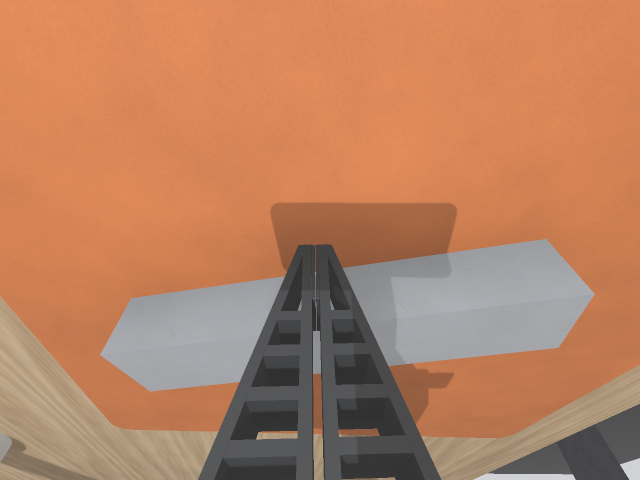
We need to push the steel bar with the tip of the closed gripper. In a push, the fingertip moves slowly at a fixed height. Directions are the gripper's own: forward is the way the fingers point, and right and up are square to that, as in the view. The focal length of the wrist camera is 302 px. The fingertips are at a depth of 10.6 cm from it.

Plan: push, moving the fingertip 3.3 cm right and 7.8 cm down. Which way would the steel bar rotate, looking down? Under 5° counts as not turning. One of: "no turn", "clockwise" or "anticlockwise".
clockwise

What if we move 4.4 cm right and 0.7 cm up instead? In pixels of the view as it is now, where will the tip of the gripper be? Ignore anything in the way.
[444, 244]
